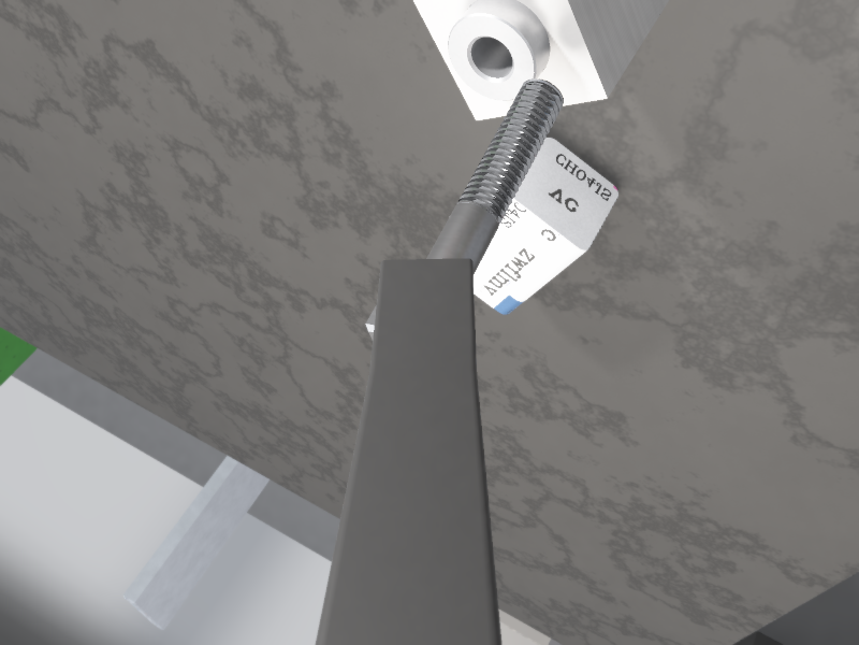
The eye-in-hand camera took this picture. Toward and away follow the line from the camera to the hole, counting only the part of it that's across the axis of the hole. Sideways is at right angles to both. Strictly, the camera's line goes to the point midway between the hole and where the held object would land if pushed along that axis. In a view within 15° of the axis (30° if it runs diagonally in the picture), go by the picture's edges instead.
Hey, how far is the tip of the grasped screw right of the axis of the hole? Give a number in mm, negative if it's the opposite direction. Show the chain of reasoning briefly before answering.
Tip at (543, 94), hole at (490, 59)
Gap along the axis ≈ 7.1 mm
Pushed straight in, it lands at (556, 75)
Its miss has a component of 62.4 px right
Scale that way ≈ 4.51 px/mm
Offset = 62.4 / 4.51 = 13.8 mm
Answer: 13.8

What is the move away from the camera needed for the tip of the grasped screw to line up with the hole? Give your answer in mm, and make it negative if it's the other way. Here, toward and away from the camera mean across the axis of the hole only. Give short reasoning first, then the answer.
Tip at (543, 94), hole at (490, 59)
Gap along the axis ≈ 7.1 mm
Pushed straight in, it lands at (556, 75)
Its miss has a component of 29.1 px towards the camera
Scale that way ≈ 3.5 px/mm
Offset = 29.1 / 3.5 = 8.3 mm
Answer: 8.3

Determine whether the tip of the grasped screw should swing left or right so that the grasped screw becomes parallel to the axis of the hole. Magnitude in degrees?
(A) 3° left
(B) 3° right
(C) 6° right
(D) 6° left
C

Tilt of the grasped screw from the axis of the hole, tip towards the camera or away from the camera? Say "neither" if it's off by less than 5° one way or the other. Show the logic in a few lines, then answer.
Tip at (543, 94)
30 mm back along its center line: (484, 203)
If it were straight, that would be at (480, 183)
The difference has a component of 16.4 px away from the camera
At about 3.24 px/mm, that's 16.4 / 3.24 = 5.1 mm
Its tail end leans asin(5.1 / 30) = 10° that way, so its tip points towards the camera
Answer: towards
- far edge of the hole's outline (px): (480, 74)
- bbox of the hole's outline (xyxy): [469, 38, 511, 80]
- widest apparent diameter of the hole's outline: 47 px
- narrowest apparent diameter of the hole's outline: 35 px
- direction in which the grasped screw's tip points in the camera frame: [0.45, -0.83, 0.33]
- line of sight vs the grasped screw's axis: 53°
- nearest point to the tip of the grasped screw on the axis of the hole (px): (476, 77)
